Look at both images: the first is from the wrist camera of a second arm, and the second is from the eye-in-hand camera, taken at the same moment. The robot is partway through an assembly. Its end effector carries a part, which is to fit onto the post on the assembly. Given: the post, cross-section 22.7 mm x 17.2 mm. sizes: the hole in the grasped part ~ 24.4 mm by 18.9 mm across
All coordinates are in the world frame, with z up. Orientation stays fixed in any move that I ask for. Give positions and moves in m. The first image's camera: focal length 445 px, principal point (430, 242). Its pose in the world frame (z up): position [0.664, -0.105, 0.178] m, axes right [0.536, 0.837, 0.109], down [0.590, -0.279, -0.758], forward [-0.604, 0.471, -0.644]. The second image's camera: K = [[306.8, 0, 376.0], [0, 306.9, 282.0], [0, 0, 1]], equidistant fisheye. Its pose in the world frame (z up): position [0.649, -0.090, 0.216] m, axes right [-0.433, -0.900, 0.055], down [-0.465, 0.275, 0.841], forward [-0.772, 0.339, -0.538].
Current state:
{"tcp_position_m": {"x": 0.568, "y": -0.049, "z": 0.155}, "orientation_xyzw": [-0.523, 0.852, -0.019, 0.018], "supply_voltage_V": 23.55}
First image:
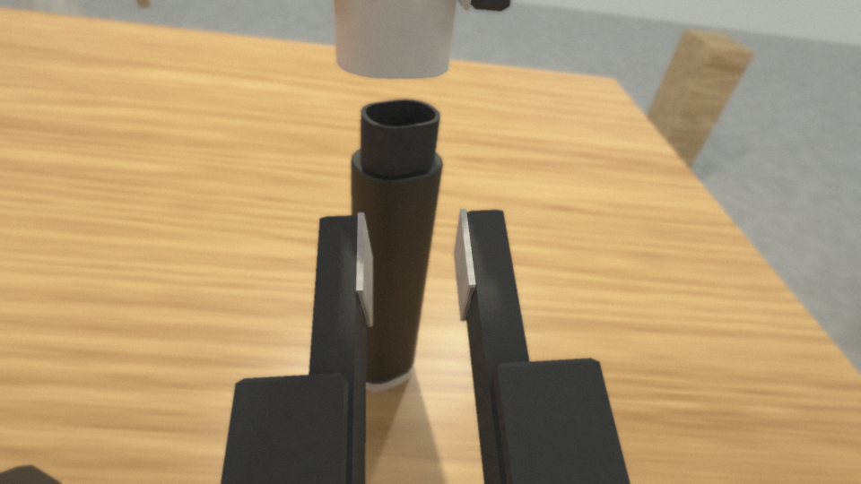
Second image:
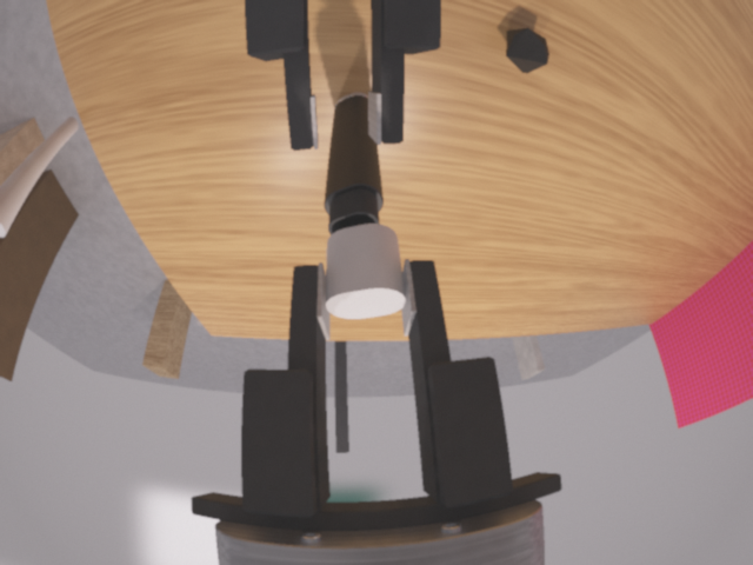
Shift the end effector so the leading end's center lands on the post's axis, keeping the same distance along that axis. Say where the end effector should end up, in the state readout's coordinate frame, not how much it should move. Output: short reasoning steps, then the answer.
Now at {"x": 0.568, "y": -0.049, "z": 0.155}
Move by {"x": -0.006, "y": 0.007, "z": 0.000}
x: 0.568 - 0.006 = 0.562
y: -0.049 + 0.007 = -0.042
z: 0.155 + 0.000 = 0.155
Final answer: {"x": 0.562, "y": -0.042, "z": 0.155}
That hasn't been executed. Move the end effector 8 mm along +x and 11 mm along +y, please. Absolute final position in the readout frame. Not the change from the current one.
{"x": 0.576, "y": -0.038, "z": 0.155}
